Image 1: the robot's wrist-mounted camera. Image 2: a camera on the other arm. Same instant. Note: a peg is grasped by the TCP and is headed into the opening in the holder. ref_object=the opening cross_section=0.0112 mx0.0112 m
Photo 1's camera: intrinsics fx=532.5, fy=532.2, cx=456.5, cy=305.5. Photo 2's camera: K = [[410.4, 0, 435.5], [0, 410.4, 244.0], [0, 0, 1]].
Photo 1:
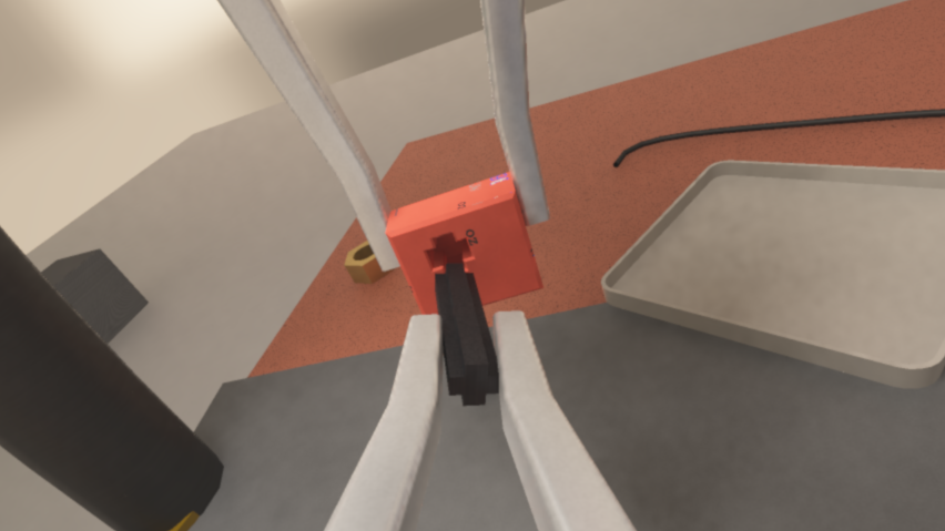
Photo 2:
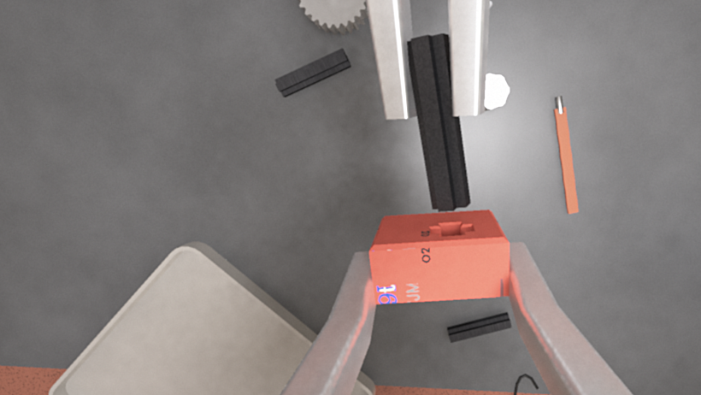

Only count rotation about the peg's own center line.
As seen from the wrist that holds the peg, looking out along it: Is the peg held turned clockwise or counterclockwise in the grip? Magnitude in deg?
clockwise, 5 deg

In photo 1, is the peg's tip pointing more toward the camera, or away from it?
away

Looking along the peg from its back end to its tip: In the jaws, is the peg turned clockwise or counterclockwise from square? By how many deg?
clockwise, 5 deg
